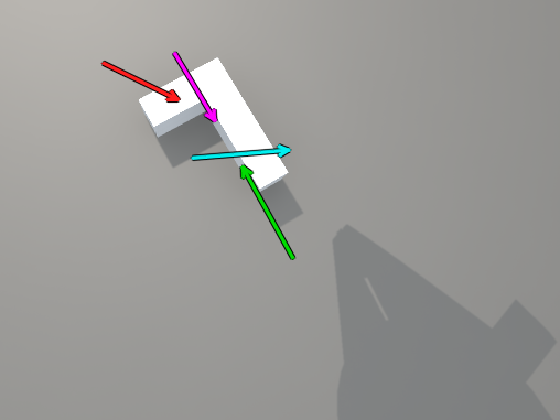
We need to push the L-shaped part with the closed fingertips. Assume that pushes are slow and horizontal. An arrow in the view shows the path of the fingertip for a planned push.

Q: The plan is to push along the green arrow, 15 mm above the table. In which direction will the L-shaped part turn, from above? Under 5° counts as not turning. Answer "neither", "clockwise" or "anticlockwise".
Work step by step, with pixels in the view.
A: The push goes from [292, 257] to [242, 167].
In the view, it goes mostly up.
The center of mass is at [217, 120].
The push's line passes through the center of mass.
Pushing up, through the center of mass, slides it with almost no turn.
Answer: neither
